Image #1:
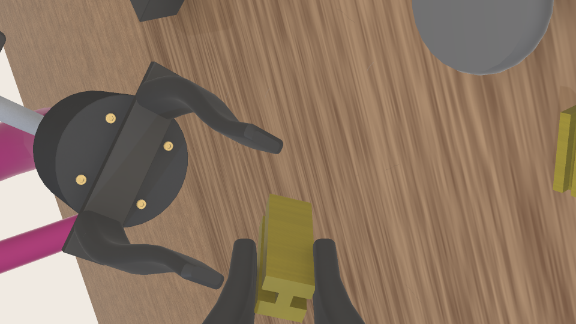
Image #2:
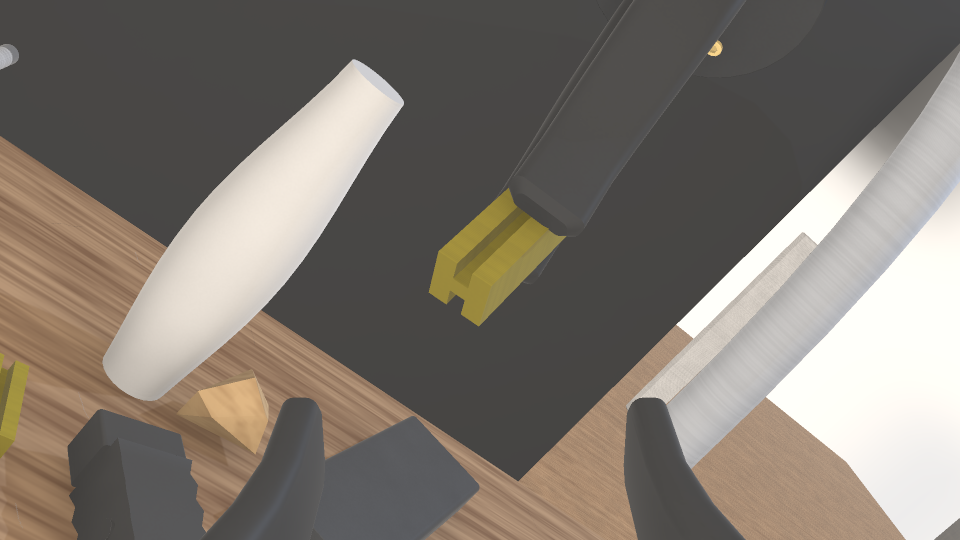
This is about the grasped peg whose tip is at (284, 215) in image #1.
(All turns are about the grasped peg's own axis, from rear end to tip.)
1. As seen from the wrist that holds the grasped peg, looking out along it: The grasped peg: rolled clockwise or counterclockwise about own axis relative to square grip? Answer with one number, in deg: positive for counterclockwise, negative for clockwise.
-15.6

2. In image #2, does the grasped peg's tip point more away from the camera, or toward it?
Toward

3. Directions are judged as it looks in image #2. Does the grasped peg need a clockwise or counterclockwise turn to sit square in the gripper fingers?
Clockwise
